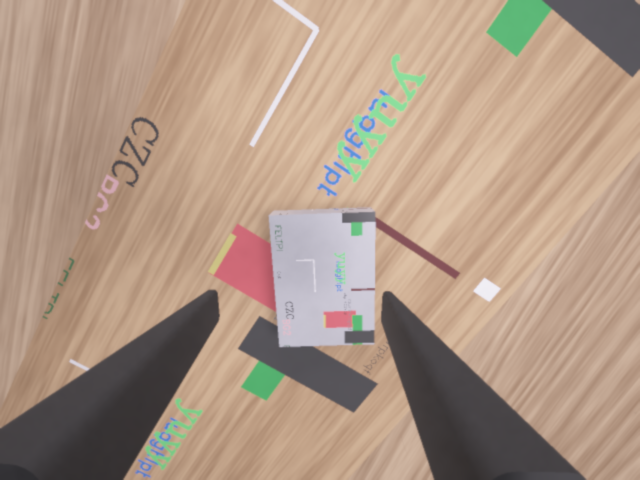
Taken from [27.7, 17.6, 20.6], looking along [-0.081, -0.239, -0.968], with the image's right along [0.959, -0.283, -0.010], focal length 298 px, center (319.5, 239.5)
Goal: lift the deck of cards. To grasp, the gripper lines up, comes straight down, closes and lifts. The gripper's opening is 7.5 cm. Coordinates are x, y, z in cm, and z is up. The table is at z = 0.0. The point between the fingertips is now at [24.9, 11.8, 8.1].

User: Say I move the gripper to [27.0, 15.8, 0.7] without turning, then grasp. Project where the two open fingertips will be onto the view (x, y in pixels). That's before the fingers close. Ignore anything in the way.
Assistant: [264, 191] and [377, 192]

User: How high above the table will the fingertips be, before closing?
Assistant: 0.7 cm

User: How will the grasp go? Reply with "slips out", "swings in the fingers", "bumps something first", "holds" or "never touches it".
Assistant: never touches it

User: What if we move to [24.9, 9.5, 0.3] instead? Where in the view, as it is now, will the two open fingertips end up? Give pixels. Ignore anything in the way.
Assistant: [265, 282] and [368, 283]

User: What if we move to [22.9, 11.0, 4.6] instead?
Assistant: [210, 297] and [338, 298]

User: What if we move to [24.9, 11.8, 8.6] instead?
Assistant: [215, 309] and [383, 311]

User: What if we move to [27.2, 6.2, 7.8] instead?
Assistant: [303, 385] and [449, 387]
